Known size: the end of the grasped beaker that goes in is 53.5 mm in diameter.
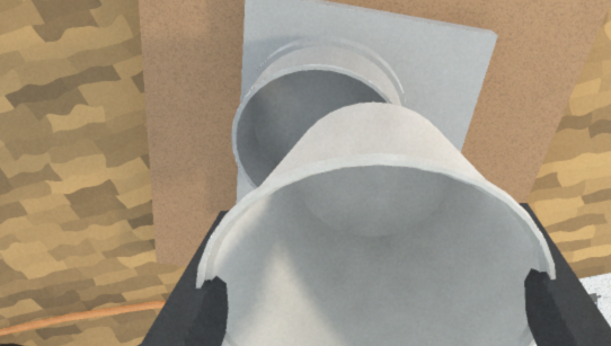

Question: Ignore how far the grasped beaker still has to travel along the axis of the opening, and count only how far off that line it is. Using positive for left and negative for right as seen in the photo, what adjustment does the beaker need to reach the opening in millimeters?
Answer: +18.8 mm
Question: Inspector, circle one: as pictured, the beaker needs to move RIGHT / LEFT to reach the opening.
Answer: Left
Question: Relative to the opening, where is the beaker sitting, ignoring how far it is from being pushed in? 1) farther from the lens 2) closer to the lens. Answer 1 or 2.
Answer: 1
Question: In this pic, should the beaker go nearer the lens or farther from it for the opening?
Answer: Nearer
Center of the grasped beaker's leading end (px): (373, 175)
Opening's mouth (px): (319, 148)
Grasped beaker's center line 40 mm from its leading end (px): (375, 272)
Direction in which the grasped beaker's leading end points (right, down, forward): [-0.01, -0.41, 0.91]
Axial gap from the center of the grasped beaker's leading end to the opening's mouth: 7.7 mm
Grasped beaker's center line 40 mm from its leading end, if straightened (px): (375, 272)
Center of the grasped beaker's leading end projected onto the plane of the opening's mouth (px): (372, 162)
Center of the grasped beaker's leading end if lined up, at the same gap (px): (317, 160)
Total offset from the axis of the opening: 19.2 mm
